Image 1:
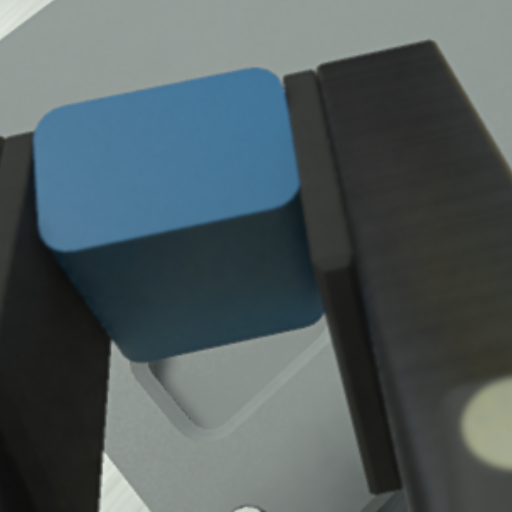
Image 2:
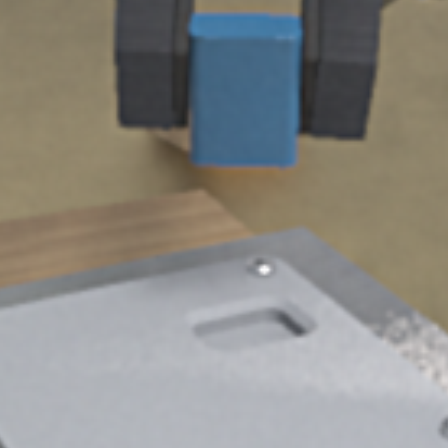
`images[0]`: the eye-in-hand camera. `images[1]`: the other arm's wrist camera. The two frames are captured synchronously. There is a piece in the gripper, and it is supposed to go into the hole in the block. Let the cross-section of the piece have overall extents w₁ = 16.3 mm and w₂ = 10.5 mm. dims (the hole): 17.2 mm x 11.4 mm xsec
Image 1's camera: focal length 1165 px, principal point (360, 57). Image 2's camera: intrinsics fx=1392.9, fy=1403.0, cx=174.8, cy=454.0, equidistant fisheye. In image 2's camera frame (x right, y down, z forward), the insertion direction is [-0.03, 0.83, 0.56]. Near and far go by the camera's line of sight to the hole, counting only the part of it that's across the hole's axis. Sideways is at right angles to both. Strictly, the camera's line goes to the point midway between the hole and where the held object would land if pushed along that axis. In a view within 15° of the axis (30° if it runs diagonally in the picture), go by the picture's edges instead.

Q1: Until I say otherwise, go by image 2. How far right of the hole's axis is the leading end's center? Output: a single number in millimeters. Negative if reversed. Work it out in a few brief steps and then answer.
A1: Leading end at (243, 151), hole at (250, 322)
Gap along the axis ≈ 27.5 mm
Pushed straight in, it lands at (234, 308)
Its miss has a component of 16.7 px left
Scale that way ≈ 6.16 px/mm
Offset = 16.7 / 6.16 = 2.7 mm
So: -2.7
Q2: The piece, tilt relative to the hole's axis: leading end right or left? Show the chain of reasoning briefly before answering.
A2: Leading end at (243, 151)
20 mm back along its center line: (245, 30)
If it were straight, that would be at (250, 27)
The difference has a component of 4.4 px left
At about 6.75 px/mm, that's 4.4 / 6.75 = 0.7 mm
Its back end leans asin(0.7 / 20) = 2° that way, so its leading end points right
So: right
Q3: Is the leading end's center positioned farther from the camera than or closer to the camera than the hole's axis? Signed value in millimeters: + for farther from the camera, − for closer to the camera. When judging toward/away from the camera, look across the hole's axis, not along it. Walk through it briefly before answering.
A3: Image 2: leading end at (243, 151), hole at (250, 322)
Image 1: leading end at (217, 281), hole at (235, 334)
Let g be the gap along the axis, d the offset away from image 2's camera, and s the offset to the right in image 2
s ≈ -2.7 mm
In image 2 it looks 26.2 mm out along the axis: 0.88 g + 0.48 d = 26.2
In image 1 it looks 4.2 mm out along the axis: 0.32 g - 0.88 d + 0.36 s = 4.2
Solving: g = 27.5 mm, d = 4.1 mm
So: +4.1
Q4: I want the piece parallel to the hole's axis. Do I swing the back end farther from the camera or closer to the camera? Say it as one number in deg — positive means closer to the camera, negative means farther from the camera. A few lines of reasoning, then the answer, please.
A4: Leading end at (243, 151)
20 mm back along its center line: (245, 30)
If it were straight, that would be at (250, 27)
The difference has a component of 2.4 px closer to the camera
At about 1.92 px/mm, that's 2.4 / 1.92 = 1.2 mm
Its back end leans asin(1.2 / 20) = 3° that way, so its leading end points farther from the camera
So: -3
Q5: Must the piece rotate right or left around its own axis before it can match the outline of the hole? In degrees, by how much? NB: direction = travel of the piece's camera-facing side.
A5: right, 31°
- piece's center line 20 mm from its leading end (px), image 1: (167, 161)
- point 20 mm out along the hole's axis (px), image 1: (195, 268)
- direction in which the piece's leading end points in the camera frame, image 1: [0.06, 0.54, 0.84]
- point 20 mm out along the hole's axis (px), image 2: (257, 208)
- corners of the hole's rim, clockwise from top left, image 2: (186, 317), (277, 297), (313, 327), (220, 349)
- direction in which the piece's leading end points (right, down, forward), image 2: [0.01, 0.79, 0.61]
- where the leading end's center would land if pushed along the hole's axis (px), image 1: (268, 370)
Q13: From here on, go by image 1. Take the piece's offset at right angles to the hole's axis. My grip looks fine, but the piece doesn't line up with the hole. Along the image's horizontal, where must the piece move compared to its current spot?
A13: To the left of it.
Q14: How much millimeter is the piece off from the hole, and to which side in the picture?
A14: 1.0 mm to the right
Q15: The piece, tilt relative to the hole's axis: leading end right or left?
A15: left
